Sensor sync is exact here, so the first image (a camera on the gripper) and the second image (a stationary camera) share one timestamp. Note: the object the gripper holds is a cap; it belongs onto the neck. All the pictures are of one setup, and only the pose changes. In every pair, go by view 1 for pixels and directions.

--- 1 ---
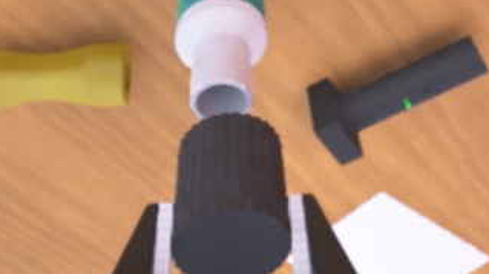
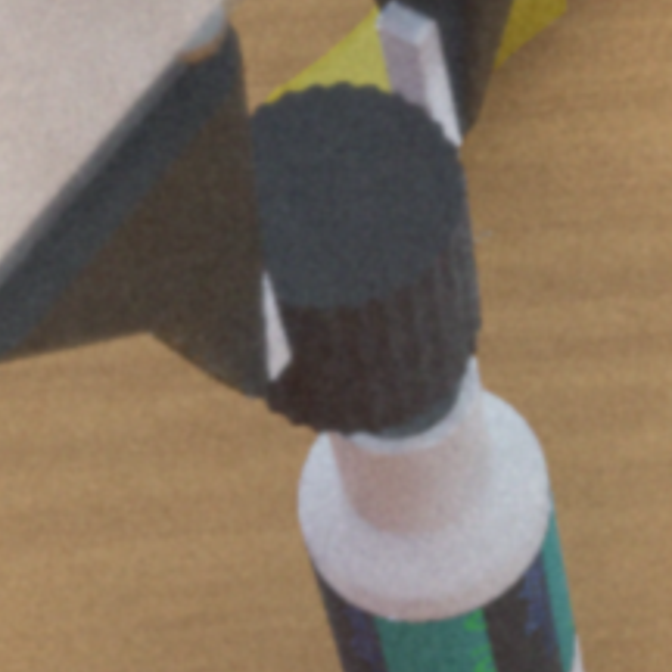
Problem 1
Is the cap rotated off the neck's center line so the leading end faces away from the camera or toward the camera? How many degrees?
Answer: 3° away

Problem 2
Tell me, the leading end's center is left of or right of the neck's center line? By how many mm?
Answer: 1.7 mm right

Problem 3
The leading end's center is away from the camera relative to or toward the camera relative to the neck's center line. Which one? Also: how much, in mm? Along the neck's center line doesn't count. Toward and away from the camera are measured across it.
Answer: 1.3 mm away

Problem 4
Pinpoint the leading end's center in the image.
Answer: (230, 150)

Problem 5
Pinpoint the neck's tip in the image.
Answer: (221, 103)

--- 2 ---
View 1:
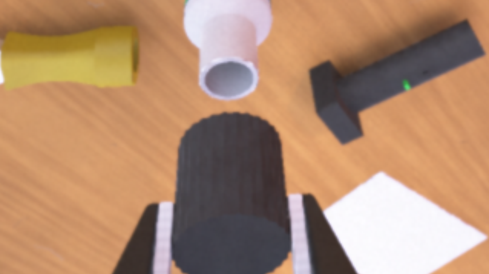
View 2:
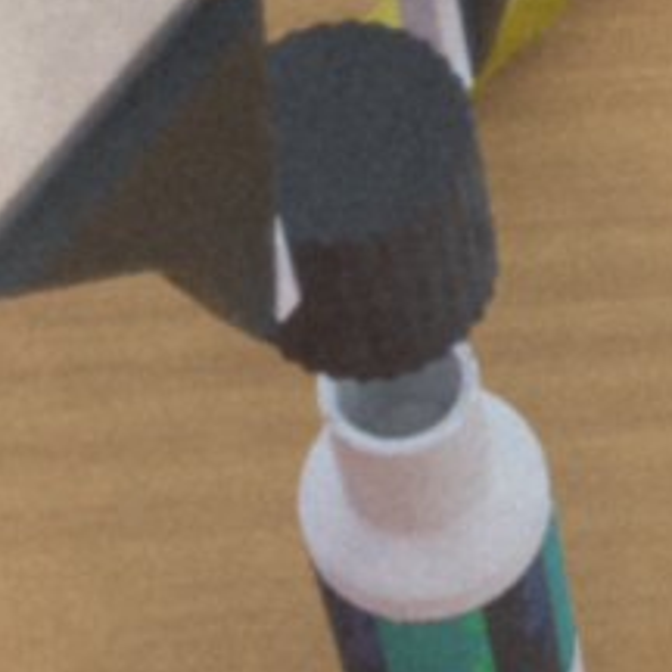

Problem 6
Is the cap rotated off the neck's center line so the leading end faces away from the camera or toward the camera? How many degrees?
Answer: 0°

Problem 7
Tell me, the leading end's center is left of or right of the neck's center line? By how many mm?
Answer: 0.0 mm

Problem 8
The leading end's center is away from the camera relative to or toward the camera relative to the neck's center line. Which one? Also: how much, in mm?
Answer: 0.0 mm

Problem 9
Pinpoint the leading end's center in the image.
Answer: (230, 147)

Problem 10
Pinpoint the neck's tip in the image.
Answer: (229, 79)
